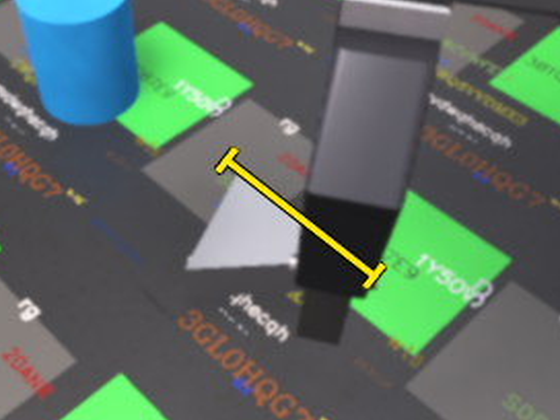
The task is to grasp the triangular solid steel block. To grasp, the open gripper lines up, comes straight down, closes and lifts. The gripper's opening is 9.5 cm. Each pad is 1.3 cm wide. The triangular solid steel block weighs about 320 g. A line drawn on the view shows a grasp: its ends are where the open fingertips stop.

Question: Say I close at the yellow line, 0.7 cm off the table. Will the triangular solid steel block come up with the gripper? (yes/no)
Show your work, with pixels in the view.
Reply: Open fingertips: (226, 160) and (374, 275)
Way in: clear.
Between the pads: nothing. They close 0.4 cm to the side of it.
Answer: no
